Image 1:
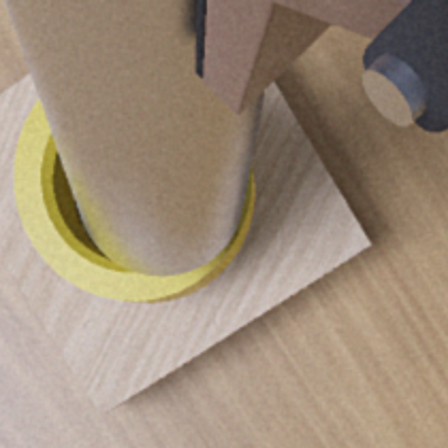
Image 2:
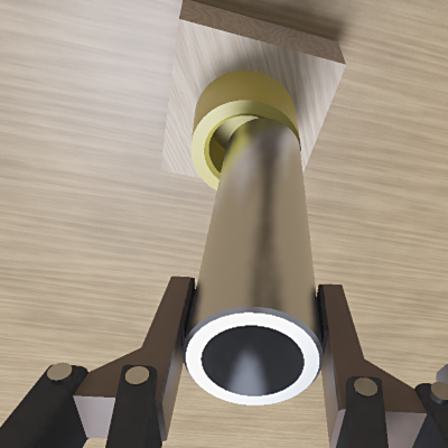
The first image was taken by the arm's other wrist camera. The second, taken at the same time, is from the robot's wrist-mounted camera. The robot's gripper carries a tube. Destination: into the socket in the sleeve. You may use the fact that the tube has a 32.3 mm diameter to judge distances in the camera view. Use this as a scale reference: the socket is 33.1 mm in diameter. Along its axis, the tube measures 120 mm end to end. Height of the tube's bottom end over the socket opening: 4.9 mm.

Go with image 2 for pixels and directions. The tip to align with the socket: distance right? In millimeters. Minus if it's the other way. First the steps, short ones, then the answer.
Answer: Tip at [263, 156], socket at [246, 153]
Gap along the axis ≈ 4.9 mm
Pushed straight in, it lands at [262, 150]
Its miss has a component of 16.6 px right
Scale that way ≈ 2.28 px/mm
Offset = 16.6 / 2.28 = 7.3 mm
=> -7.3

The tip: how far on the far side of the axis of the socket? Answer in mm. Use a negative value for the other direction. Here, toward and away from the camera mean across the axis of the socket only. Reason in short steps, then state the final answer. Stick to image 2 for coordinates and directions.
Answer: Tip at [263, 156], socket at [246, 153]
Gap along the axis ≈ 4.9 mm
Pushed straight in, it lands at [262, 150]
Its miss has a component of 2.7 px closer to the camera
Scale that way ≈ 2.03 px/mm
Offset = 2.7 / 2.03 = 1.3 mm
=> -1.3

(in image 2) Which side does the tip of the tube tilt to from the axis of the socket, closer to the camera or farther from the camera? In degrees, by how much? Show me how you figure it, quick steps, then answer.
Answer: Tip at [263, 156]
50 mm back along its center line: [260, 213]
If it were straight, that would be at [268, 235]
The difference has a component of 20.5 px closer to the camera
At about 2.17 px/mm, that's 20.5 / 2.17 = 9.4 mm
Its back end leans asin(9.4 / 50) = 11° that way, so its tip points farther from the camera
=> Farther, 11°

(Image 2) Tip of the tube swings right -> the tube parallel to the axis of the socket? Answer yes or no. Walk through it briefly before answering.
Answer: Tip at [263, 156]
50 mm back along its center line: [260, 213]
If it were straight, that would be at [268, 235]
The difference has a component of 7.6 px left
At about 2.83 px/mm, that's 7.6 / 2.83 = 2.7 mm
Its back end leans asin(2.7 / 50) = 3° that way, so its tip points right
=> No

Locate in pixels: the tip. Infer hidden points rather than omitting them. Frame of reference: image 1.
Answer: [161, 194]

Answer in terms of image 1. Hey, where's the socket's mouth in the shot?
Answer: [131, 178]

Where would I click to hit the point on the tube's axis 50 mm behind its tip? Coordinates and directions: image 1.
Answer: [153, 90]

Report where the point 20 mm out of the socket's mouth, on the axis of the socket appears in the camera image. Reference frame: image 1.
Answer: [117, 163]

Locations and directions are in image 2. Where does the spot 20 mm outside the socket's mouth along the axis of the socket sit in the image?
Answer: [247, 181]

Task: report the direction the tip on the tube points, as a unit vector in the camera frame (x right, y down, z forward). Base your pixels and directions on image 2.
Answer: [0.03, -0.64, 0.77]

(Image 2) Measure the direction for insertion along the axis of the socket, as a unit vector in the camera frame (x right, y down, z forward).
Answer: [-0.03, -0.77, 0.64]

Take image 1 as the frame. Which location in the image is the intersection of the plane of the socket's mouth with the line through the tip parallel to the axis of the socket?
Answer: [163, 197]

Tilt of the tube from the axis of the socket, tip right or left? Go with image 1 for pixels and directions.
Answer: Left

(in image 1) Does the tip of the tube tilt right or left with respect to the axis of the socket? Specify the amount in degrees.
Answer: Left, 5°

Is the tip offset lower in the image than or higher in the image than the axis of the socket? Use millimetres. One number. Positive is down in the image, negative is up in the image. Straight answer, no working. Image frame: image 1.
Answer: 3.7

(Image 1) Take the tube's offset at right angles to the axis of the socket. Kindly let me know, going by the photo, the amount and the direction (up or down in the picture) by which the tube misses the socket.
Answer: Down, 3.7 mm

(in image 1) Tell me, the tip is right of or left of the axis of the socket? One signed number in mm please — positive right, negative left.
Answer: 6.4

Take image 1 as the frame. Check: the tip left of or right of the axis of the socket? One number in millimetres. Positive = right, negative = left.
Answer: 6.4
